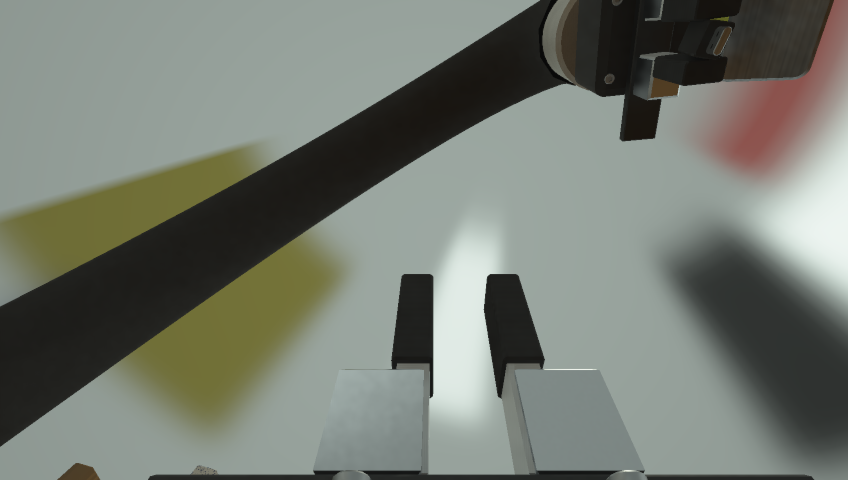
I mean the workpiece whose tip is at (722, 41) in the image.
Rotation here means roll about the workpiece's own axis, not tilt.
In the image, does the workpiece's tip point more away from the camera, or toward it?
toward
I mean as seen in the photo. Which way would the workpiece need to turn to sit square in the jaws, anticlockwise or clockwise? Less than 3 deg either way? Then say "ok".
anticlockwise
